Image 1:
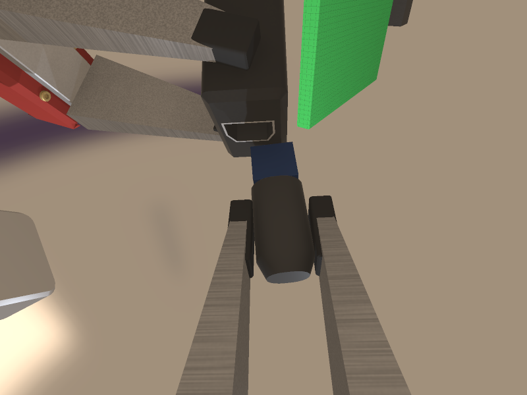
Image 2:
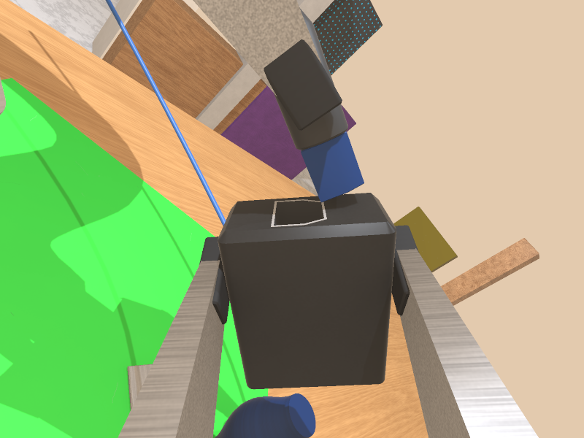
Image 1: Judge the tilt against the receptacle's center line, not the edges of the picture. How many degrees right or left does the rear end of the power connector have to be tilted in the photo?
4° left.
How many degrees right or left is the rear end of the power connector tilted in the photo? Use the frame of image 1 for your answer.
4° right.
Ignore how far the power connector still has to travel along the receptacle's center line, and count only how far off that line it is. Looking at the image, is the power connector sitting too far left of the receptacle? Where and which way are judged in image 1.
No
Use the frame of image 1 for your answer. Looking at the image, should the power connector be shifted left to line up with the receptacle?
Yes
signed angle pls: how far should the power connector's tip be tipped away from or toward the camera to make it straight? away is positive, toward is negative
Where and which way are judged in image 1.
-19°
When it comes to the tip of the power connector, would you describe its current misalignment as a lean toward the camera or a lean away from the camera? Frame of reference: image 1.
Away
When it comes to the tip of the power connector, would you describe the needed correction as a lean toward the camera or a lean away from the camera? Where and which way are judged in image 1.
Toward
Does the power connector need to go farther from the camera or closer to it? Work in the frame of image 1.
Closer to the camera, by 13.0 mm.
